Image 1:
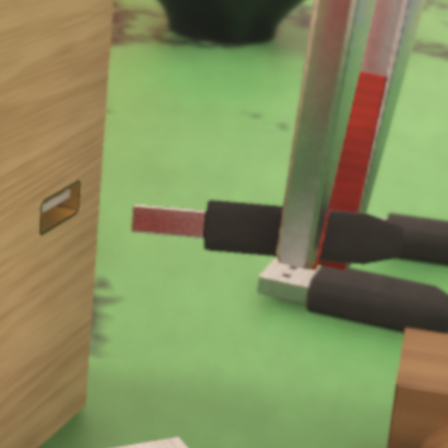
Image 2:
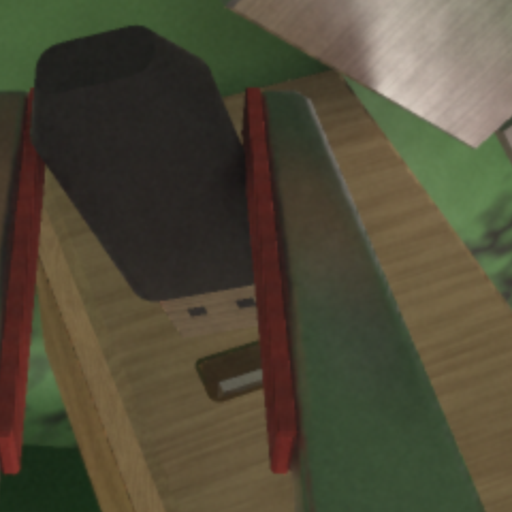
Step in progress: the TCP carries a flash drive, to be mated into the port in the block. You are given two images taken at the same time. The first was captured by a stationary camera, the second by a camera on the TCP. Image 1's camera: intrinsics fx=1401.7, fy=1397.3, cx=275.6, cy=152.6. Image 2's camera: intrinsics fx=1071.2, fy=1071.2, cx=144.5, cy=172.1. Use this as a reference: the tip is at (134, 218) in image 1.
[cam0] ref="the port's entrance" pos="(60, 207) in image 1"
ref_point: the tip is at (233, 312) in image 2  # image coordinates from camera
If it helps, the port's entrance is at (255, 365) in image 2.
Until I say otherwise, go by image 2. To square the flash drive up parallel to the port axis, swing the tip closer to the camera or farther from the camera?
closer

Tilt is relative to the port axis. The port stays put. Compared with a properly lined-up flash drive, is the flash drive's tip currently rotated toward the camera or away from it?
The tip is rotated 10° away from the camera.

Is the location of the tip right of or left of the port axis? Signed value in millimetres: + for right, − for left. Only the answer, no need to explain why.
-3.3

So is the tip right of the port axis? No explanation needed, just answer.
no

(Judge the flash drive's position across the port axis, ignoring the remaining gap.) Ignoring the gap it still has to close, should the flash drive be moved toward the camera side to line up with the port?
No

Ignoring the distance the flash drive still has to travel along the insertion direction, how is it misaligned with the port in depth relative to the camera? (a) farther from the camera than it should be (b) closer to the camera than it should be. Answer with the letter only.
b

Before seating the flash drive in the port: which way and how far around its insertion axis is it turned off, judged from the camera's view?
clockwise 20°

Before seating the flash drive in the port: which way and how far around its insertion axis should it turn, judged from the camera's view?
counterclockwise 20°
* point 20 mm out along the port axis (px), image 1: (169, 232)
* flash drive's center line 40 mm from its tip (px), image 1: (372, 239)
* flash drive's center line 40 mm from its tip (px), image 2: (112, 93)
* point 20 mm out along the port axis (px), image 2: (270, 261)
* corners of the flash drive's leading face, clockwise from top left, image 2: (180, 303), (284, 285), (288, 321), (182, 339)
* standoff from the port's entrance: 12.1 mm
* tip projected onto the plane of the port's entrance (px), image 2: (227, 371)
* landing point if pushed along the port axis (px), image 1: (70, 203)

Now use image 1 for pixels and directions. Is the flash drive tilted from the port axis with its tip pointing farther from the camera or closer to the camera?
closer
